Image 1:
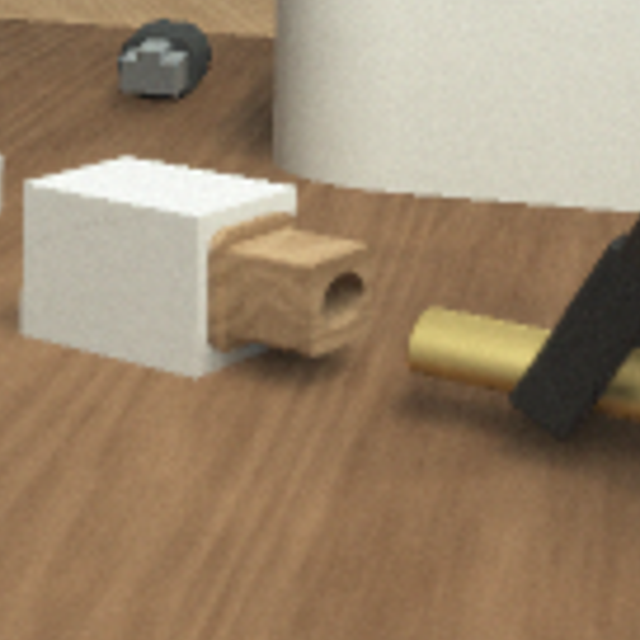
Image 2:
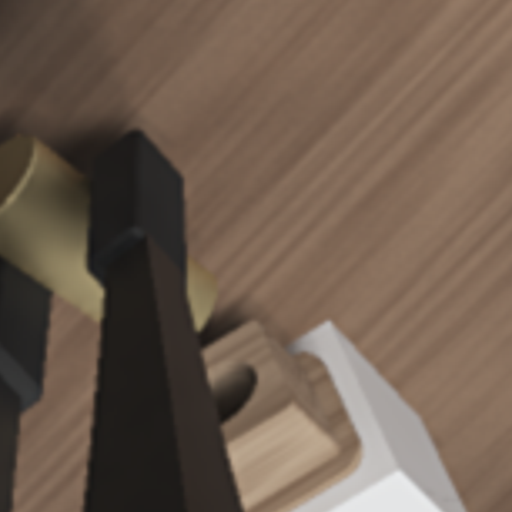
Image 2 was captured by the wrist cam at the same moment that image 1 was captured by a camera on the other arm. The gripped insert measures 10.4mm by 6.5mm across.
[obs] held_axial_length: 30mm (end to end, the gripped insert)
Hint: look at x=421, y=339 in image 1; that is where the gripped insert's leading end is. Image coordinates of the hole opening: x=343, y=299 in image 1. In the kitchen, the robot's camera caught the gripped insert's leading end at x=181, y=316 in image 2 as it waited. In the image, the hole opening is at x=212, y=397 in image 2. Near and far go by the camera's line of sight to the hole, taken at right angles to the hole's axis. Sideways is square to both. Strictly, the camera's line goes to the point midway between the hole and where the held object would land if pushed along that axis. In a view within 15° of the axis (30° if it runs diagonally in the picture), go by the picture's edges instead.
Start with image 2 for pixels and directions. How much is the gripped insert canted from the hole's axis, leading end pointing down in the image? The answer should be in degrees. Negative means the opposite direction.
-5
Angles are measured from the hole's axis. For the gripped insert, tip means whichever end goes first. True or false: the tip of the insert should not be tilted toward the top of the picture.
True
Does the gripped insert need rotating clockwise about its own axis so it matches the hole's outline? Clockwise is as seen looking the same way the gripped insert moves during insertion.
Yes
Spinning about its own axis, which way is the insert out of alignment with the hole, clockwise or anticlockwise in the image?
It's out anticlockwise.
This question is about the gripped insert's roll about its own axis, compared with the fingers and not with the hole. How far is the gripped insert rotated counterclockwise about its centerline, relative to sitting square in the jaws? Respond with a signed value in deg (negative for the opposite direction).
17
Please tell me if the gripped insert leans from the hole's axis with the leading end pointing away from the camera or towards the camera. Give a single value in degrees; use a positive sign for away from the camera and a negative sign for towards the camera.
-4
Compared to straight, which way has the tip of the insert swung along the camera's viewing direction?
Toward the camera
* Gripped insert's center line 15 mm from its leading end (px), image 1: x=548, y=366
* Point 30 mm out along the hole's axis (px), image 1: x=580, y=349
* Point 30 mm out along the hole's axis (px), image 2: x=69, y=264
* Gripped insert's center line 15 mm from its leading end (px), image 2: x=94, y=252
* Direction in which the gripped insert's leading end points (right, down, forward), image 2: [0.56, 0.54, 0.62]
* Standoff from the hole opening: 12.1 mm
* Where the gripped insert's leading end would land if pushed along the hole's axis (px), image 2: x=234, y=367
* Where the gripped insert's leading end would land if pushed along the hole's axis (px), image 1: x=329, y=319
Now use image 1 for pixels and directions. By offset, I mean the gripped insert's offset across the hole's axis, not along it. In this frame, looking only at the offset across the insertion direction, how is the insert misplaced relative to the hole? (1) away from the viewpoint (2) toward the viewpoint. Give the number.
2
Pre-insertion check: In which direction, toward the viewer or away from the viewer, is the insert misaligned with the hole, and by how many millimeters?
Toward the viewer, 2.7 mm
